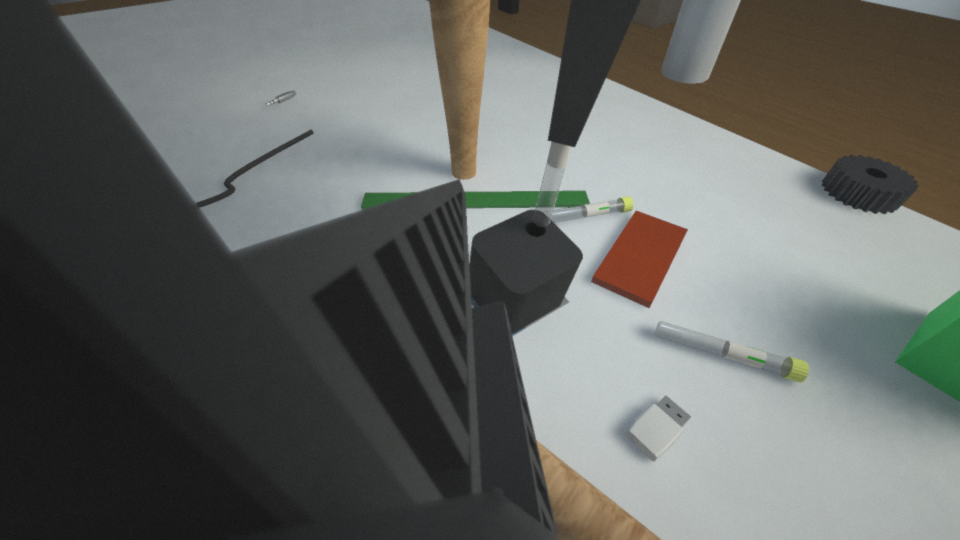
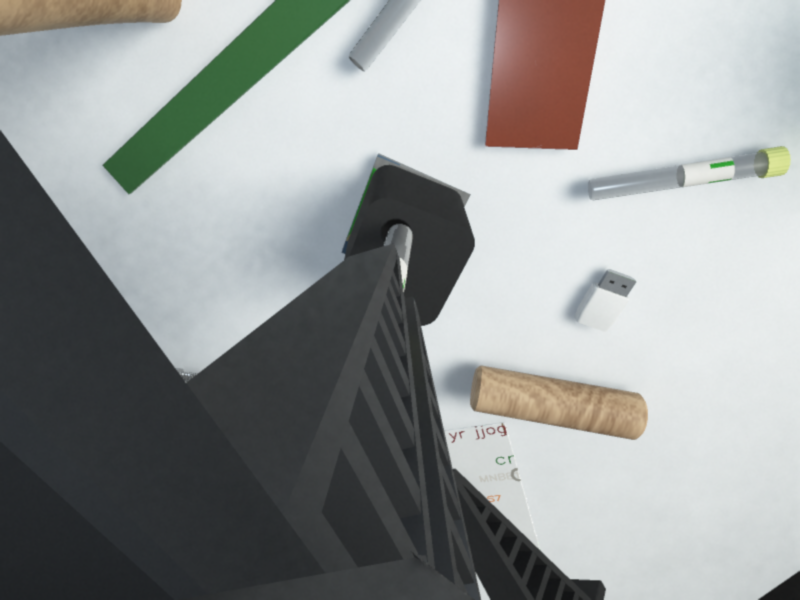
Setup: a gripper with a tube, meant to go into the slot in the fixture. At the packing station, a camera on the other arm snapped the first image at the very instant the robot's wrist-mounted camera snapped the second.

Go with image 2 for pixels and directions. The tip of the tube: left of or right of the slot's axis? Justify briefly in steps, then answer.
Tip at [400, 235], slot at [395, 233]
Gap along the axis ≈ 5.3 mm
Pushed straight in, it lands at [400, 229]
Its miss has a component of 4.3 px right
Scale that way ≈ 2.66 px/mm
Offset = 4.3 / 2.66 = 1.6 mm
Answer: Right
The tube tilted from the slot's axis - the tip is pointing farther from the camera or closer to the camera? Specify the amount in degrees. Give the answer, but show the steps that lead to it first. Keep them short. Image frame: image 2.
If it were straight, the tube would be seen about 24° from end-on
It's seen about 17° from end-on
Its back end leans 24 - 17 = 7° closer to the camera, so its tip points farther from the camera
Answer: Farther, 7°
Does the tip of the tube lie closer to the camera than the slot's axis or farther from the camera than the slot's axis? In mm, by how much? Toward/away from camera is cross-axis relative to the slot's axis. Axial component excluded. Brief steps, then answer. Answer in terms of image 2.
Image 2: tip at [400, 235], slot at [395, 233]
Image 1: tip at [541, 221], slot at [535, 228]
Let g be the gap along the axis, d the offset away from image 2's camera, and s the offset to the right in image 2
s ≈ 1.6 mm
In image 2 it looks 0.8 mm out along the axis: 0.4 g + 0.92 d - 0.01 s = 0.8
In image 1 it looks 4.3 mm out along the axis: 0.69 g - 0.69 d - 0.22 s = 4.3
Solving: g = 5.3 mm, d = -1.4 mm
Answer: Closer, 1.4 mm
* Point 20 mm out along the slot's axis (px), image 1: [543, 202]
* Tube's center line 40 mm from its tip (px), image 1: [558, 154]
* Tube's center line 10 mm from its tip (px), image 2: [398, 243]
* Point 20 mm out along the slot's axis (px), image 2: [395, 256]
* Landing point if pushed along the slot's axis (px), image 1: [539, 228]
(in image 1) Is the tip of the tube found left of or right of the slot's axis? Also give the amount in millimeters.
Right, 2.0 mm
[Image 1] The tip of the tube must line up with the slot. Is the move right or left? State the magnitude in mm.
Left, 2.0 mm
